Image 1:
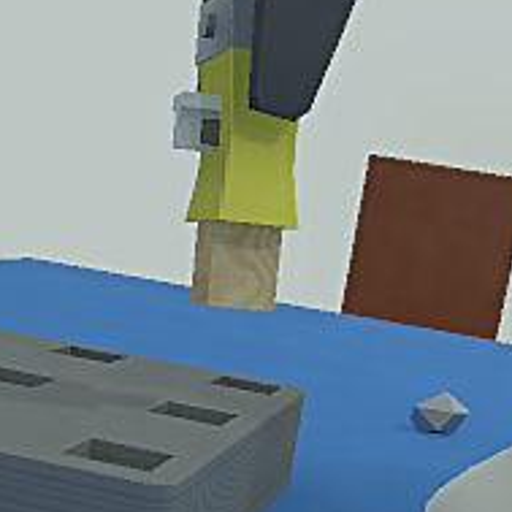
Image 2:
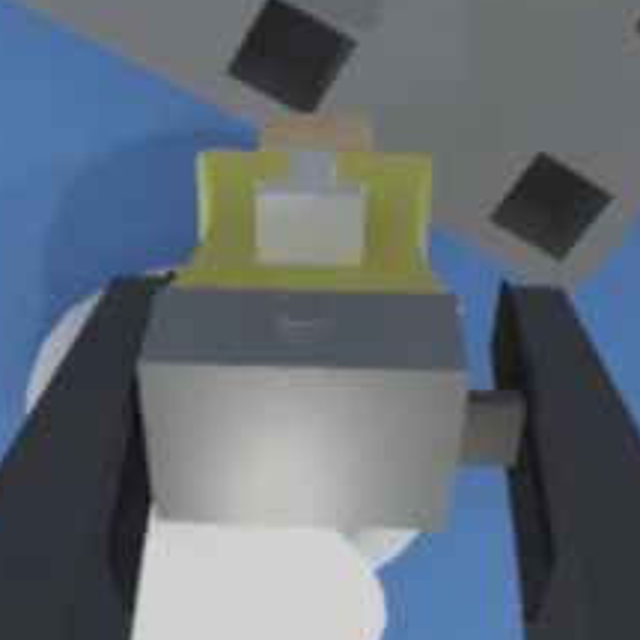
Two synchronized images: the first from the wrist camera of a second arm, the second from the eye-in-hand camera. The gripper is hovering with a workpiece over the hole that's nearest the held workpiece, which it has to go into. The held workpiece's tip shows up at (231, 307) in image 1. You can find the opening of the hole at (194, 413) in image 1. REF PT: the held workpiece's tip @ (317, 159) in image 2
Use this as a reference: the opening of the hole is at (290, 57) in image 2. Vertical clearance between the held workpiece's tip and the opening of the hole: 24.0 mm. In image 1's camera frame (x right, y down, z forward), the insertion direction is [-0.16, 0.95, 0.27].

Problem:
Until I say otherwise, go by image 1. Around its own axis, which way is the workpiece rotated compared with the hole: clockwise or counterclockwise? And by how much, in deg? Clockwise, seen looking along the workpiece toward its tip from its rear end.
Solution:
Counterclockwise, 28°
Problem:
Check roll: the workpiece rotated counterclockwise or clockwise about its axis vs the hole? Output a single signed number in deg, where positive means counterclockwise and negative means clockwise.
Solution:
28
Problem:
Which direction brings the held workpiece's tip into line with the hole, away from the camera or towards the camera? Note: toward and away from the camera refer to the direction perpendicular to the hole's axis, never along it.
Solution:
Towards
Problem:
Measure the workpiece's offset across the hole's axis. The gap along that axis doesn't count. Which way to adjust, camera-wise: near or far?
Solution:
Near.
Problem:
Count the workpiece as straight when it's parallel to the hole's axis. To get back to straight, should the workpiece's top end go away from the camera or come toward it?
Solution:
Toward
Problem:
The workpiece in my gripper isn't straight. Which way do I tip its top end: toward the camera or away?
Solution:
Toward the camera.
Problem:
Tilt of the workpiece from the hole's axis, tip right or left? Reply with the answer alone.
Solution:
Right
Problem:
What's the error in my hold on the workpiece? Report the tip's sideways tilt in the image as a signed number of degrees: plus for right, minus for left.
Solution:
4°
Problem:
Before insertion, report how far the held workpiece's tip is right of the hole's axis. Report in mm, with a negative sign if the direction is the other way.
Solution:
5
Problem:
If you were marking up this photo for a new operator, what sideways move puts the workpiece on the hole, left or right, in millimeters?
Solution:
Left, 5 mm
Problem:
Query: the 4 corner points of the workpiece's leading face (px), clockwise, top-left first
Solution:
(192, 302), (253, 308), (271, 311), (208, 305)
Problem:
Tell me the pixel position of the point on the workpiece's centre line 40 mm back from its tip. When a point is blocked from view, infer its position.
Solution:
(249, 124)
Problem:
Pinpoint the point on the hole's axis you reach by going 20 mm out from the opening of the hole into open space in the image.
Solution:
(207, 325)
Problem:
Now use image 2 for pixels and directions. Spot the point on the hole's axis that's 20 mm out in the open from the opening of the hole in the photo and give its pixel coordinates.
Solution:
(273, 104)
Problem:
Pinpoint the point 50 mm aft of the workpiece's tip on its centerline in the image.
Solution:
(307, 355)
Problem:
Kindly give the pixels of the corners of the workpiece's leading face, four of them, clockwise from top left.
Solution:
(267, 112), (368, 115), (364, 204), (268, 201)
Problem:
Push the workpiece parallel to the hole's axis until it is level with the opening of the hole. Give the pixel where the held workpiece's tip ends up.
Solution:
(332, 96)
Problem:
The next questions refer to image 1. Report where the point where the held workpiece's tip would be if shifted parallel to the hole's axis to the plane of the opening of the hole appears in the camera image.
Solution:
(215, 409)
